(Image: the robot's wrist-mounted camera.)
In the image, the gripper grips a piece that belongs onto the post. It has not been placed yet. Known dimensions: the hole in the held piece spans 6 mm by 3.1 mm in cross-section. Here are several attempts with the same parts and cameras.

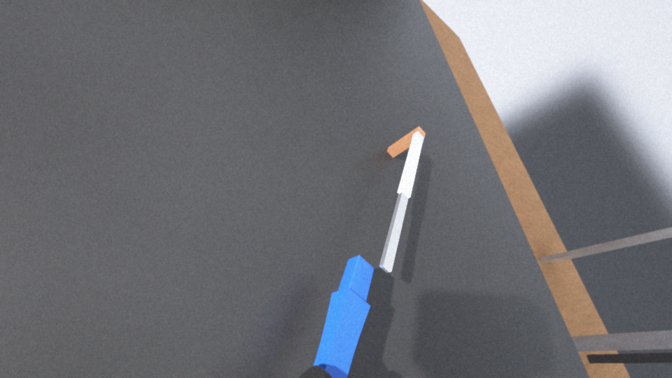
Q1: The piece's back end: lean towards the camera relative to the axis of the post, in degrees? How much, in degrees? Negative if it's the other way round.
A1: 2.4
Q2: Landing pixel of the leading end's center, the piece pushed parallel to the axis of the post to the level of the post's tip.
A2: x=361, y=263

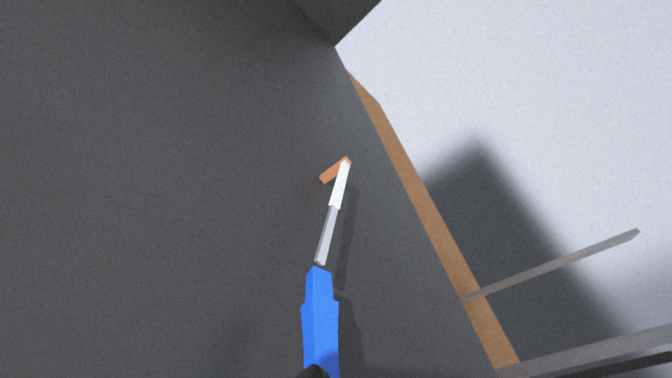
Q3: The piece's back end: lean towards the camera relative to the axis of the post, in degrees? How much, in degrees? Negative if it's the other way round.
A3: 6.2
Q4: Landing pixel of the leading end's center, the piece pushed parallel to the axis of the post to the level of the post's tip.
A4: x=321, y=264
